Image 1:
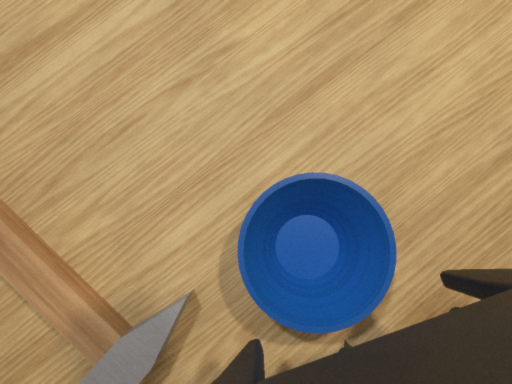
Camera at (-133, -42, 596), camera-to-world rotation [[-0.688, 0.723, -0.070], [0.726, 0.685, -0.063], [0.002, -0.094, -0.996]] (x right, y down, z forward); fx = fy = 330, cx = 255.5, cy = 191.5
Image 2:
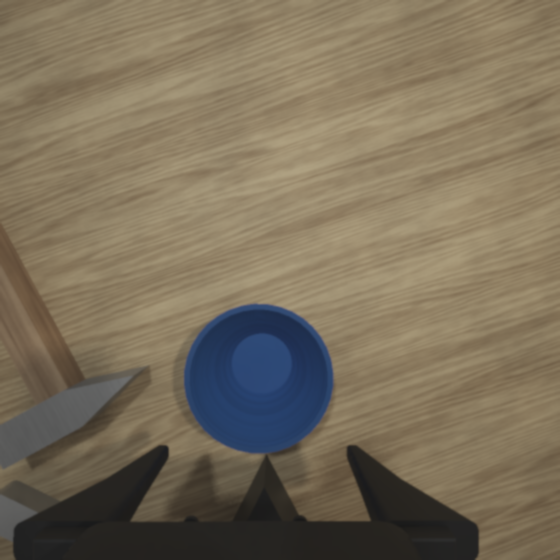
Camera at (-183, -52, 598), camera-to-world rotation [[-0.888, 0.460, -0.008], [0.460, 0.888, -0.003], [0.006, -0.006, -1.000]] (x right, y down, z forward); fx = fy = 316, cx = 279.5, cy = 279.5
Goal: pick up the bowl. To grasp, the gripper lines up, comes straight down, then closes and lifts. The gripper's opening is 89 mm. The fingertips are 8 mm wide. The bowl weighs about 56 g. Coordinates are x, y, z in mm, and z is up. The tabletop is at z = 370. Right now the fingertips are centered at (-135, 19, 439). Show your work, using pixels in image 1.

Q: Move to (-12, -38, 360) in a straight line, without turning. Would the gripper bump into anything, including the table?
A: Path of the gripper's tip: (352, 312) to (137, 356)
Height above the table: 69 mm to -10 mm
After 73 mm, a finger hits the bowl at (309, 316).
Answer: Yes.
